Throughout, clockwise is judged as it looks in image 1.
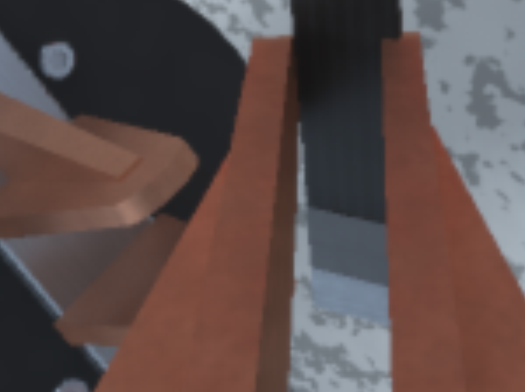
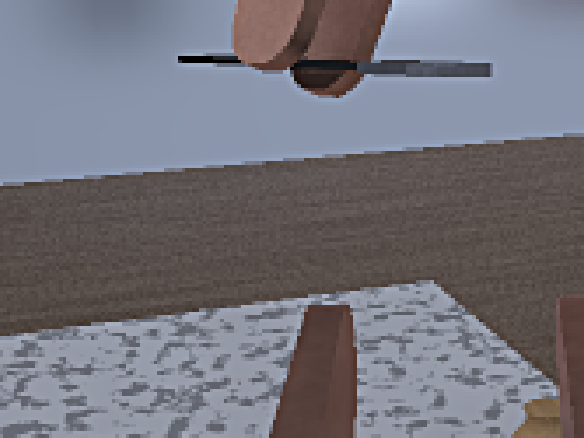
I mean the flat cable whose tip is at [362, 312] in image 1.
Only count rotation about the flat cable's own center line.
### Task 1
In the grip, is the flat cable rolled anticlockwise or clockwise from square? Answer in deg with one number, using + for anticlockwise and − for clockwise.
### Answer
-19

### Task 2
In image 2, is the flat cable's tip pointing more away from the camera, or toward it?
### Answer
toward

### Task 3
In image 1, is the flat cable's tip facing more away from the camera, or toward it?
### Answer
away
